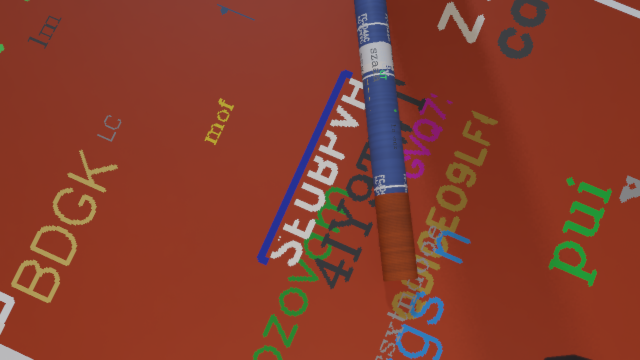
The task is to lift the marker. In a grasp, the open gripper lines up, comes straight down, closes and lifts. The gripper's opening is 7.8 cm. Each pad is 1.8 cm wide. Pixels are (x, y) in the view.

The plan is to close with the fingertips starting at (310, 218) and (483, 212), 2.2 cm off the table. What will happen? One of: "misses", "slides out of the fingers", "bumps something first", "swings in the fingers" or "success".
misses
